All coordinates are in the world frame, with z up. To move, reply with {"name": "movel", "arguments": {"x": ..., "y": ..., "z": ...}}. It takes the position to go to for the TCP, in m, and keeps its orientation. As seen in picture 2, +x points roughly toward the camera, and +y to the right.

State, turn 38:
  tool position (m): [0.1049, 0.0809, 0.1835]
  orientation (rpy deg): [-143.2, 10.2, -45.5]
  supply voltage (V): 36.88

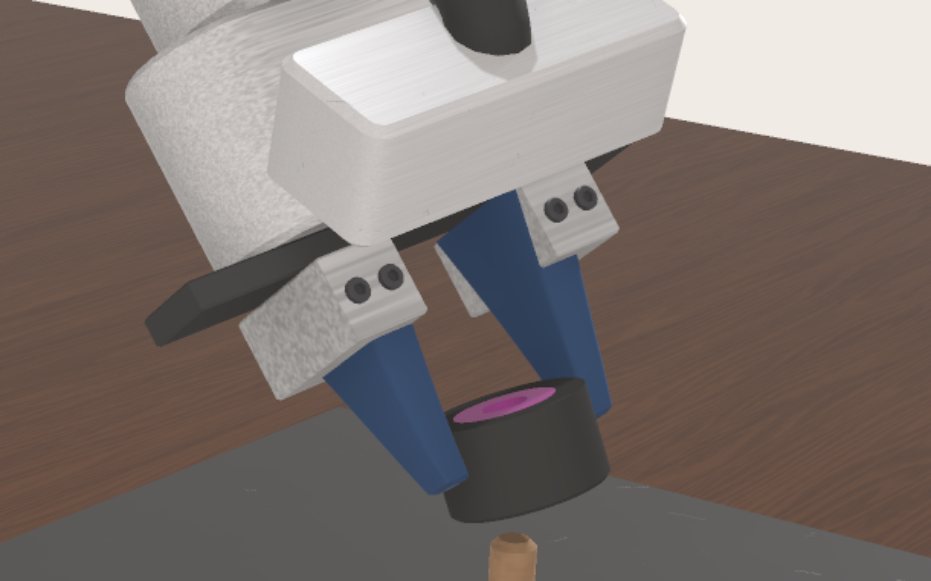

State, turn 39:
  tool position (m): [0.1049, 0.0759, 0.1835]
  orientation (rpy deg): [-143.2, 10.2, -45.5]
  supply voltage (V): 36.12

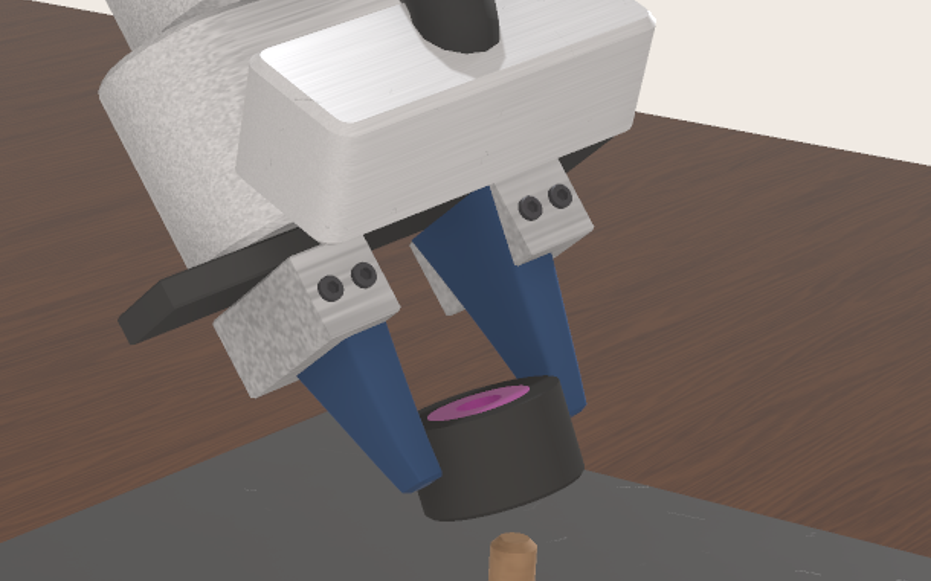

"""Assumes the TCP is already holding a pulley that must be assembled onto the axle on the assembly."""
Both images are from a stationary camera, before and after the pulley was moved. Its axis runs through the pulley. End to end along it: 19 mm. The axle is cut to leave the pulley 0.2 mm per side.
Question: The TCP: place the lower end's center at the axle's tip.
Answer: {"name": "movel", "arguments": {"x": 0.1076, "y": 0.0781, "z": 0.1755}}

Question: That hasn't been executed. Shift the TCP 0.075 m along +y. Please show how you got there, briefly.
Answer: Now at [0.1049, 0.0759, 0.1835]
Move by [0.0000, 0.0750, 0.0000]
x: 0.1049 + 0.0000 = 0.1049
y: 0.0759 + 0.0750 = 0.1509
z: 0.1835 + 0.0000 = 0.1835
Answer: {"name": "movel", "arguments": {"x": 0.1049, "y": 0.1509, "z": 0.1835}}

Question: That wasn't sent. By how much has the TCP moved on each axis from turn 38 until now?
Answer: [0.0000, -0.0050, 0.0000]

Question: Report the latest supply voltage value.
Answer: 36.12 V
